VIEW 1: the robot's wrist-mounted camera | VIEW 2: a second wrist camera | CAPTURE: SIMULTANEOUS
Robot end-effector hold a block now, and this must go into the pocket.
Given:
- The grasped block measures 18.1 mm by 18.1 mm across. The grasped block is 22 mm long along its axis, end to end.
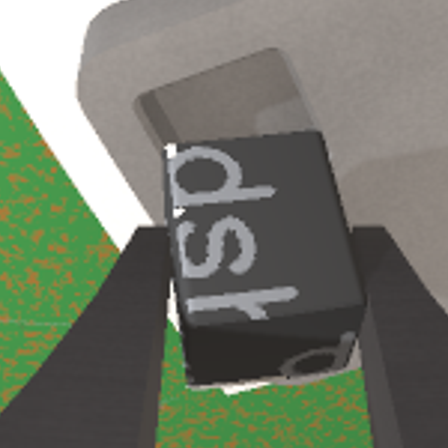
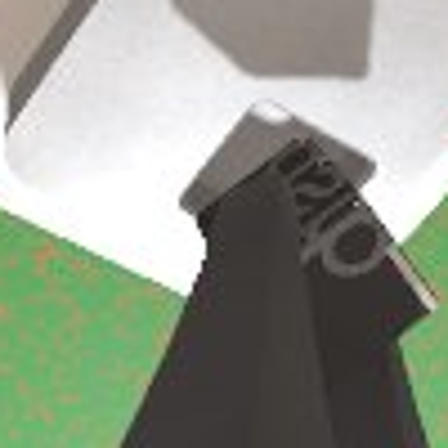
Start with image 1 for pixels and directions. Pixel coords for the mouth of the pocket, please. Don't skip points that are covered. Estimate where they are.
(235, 132)
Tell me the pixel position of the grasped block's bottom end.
(240, 181)
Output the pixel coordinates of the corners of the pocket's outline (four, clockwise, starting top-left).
(135, 101), (279, 50), (329, 159), (196, 204)
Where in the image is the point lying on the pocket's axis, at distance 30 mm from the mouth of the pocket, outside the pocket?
(251, 313)
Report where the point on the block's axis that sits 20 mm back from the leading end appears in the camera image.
(270, 332)
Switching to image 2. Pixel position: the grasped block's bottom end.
(287, 224)
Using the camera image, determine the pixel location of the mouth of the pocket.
(277, 184)
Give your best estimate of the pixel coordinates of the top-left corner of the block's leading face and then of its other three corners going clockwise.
(190, 217), (305, 129), (379, 230), (269, 313)
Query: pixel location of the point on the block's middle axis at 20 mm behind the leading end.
(335, 293)
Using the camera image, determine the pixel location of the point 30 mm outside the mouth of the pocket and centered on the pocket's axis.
(307, 334)
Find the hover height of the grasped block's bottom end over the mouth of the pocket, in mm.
9.1 mm
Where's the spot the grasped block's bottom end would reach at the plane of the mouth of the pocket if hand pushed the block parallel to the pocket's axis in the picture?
(278, 183)
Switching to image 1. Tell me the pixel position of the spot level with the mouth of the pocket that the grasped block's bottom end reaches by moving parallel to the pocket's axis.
(236, 134)
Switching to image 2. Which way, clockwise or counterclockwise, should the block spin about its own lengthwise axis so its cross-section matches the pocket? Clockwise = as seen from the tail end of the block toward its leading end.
counterclockwise
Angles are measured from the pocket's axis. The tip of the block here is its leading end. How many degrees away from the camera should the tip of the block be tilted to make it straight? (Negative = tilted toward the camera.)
-11°
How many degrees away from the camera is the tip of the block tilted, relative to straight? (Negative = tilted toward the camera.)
11°
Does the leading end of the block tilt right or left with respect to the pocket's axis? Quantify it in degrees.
left, 11°
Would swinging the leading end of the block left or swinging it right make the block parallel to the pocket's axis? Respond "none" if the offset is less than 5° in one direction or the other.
right
